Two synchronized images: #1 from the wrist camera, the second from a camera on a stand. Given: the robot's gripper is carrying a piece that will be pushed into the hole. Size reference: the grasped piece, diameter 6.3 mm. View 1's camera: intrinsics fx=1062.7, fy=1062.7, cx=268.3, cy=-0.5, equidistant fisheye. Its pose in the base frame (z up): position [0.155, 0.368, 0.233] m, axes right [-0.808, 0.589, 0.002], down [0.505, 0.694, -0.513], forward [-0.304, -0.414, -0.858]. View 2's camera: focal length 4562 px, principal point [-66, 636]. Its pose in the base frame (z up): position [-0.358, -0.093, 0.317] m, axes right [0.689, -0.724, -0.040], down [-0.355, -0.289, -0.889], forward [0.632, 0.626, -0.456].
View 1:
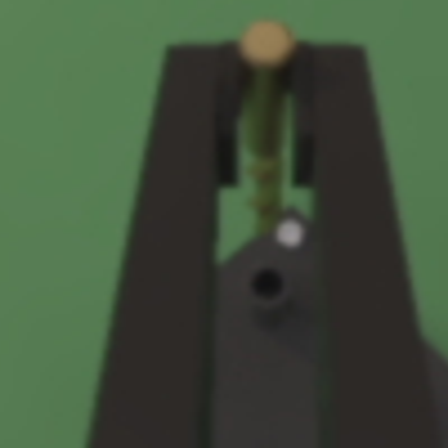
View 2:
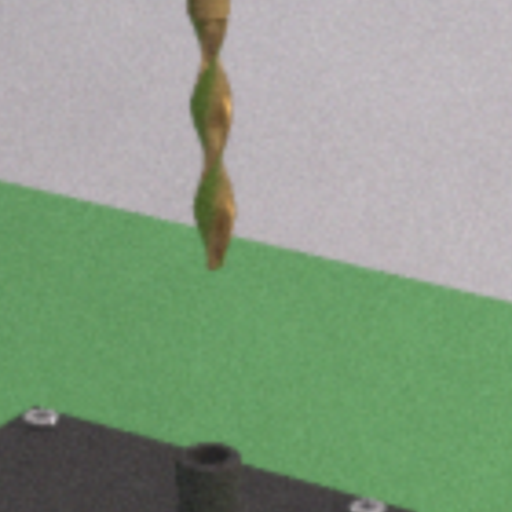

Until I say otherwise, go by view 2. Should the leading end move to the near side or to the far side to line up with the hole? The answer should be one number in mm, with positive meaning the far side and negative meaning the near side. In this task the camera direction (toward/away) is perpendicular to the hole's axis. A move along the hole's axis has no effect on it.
2.4

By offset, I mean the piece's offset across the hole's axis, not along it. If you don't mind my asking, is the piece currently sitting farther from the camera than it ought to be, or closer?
closer

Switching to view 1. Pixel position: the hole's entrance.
[268, 284]

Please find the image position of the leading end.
[263, 219]

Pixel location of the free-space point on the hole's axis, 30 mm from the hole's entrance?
[268, 238]

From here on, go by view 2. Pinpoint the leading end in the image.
[215, 263]

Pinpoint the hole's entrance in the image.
[208, 454]

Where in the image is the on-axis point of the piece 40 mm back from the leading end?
[208, 5]

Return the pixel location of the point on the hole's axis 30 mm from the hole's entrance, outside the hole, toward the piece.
[206, 273]

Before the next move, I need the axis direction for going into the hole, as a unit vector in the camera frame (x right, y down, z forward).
[0.04, 0.89, 0.46]

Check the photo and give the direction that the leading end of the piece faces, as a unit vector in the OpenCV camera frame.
[0.05, 0.90, 0.43]

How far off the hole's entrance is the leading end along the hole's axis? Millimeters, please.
32.6 mm

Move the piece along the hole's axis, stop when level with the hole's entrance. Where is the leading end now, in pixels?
[218, 461]

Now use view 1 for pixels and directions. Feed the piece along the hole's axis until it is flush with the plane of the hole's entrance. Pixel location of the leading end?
[264, 271]

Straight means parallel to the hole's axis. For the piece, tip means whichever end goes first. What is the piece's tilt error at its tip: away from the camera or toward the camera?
The tip is off by 2° away from the camera.
